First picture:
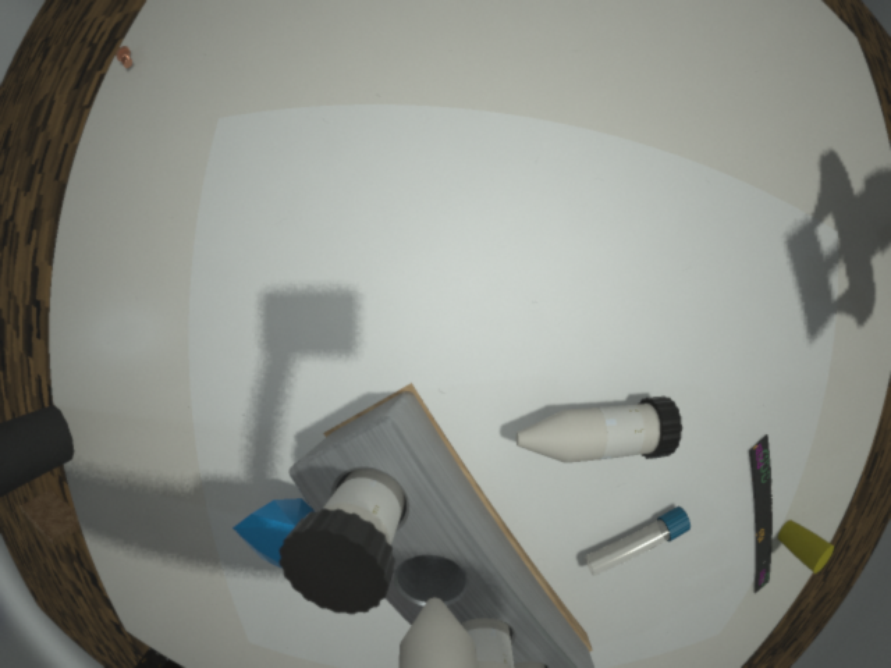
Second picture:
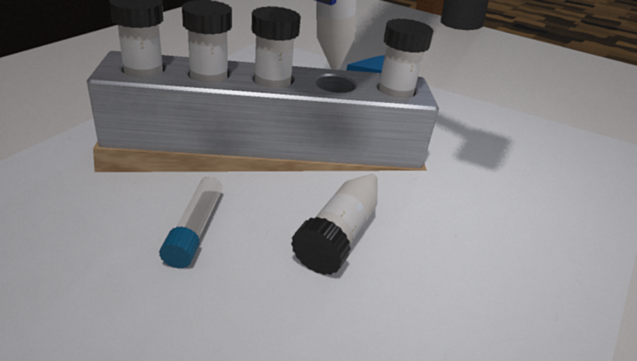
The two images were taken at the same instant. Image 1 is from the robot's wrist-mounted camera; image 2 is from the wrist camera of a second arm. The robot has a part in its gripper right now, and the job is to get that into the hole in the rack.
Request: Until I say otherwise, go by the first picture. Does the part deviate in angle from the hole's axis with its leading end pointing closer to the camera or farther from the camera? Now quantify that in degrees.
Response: 3 degrees closer
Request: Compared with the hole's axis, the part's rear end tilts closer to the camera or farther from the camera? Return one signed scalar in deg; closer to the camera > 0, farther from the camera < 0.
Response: -3
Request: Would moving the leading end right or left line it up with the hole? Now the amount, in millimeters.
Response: 2.3 mm left
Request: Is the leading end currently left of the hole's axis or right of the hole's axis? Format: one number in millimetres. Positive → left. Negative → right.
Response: -2.3
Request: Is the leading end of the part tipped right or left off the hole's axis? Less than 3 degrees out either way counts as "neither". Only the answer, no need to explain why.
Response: Left
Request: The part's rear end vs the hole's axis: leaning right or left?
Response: Right
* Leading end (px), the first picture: (434, 603)
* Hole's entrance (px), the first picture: (431, 582)
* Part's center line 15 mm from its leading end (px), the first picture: (436, 632)
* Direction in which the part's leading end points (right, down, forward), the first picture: [-0.08, -0.10, 0.99]
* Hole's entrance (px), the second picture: (335, 82)
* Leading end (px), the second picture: (335, 67)
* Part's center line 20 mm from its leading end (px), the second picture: (335, 39)
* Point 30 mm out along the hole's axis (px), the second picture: (341, 40)
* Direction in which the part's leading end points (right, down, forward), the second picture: [0.01, 0.77, 0.64]
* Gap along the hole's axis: 11.7 mm
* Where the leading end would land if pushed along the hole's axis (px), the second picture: (333, 83)
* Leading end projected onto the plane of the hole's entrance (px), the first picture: (436, 583)
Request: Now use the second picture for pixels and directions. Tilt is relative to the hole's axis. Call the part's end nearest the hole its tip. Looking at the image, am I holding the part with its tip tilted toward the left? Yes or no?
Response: No
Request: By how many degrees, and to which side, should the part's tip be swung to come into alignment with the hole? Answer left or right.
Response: 6 degrees, left
